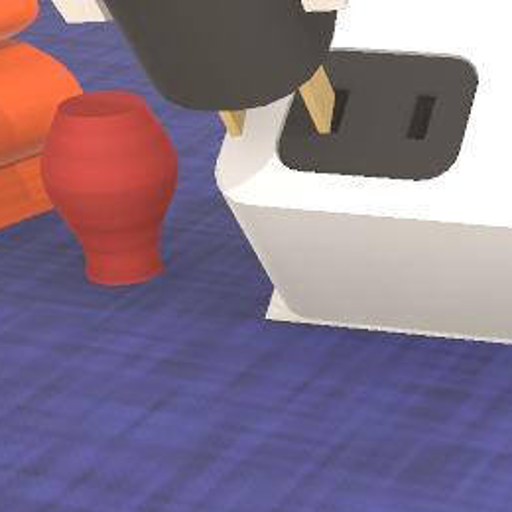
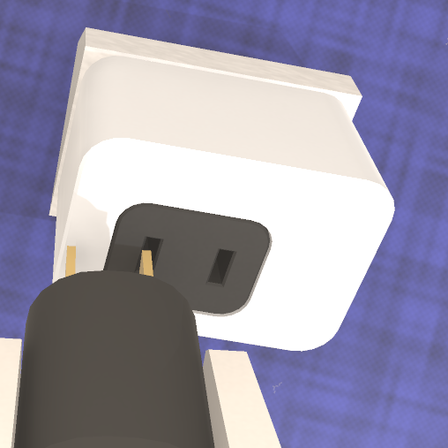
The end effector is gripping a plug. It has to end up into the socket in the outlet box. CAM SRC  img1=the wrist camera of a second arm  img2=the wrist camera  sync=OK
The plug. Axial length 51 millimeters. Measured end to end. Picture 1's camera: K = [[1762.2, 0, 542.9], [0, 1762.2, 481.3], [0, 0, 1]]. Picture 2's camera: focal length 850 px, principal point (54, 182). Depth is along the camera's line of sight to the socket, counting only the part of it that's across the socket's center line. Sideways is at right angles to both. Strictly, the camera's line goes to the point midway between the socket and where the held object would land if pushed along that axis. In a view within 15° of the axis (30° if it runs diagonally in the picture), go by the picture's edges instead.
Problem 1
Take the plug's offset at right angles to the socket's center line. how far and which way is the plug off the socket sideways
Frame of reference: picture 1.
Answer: 12.1 mm left
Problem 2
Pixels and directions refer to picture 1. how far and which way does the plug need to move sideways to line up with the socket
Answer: 12.1 mm right
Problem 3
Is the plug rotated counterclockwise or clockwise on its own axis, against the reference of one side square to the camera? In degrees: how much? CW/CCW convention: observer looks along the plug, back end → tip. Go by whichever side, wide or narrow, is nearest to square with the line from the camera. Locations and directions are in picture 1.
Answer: clockwise, 28°
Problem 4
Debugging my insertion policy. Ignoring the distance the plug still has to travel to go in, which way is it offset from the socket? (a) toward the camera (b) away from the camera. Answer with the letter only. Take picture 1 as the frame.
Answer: b
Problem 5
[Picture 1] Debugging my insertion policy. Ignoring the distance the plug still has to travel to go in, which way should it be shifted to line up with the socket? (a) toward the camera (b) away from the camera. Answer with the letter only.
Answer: a
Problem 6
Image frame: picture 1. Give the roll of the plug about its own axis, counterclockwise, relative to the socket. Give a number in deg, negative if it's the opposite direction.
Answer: +8
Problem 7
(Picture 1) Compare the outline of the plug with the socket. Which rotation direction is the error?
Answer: Counterclockwise
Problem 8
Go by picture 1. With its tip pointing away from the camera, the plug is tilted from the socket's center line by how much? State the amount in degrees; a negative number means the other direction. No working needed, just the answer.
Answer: 0
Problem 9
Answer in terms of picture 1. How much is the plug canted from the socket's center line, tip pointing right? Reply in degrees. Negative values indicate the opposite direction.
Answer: 0
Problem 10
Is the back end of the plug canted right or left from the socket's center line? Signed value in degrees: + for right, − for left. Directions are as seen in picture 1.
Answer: 0
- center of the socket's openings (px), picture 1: (376, 112)
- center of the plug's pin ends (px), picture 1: (284, 117)
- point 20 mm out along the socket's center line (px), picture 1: (338, 16)
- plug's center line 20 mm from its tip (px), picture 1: (238, 23)
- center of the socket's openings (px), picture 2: (184, 262)
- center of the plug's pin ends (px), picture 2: (107, 261)
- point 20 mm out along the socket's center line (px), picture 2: (197, 344)
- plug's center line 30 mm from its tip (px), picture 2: (110, 393)
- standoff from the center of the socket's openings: 0.3 mm
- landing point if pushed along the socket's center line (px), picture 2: (107, 260)
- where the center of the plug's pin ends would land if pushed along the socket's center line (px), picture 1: (284, 119)
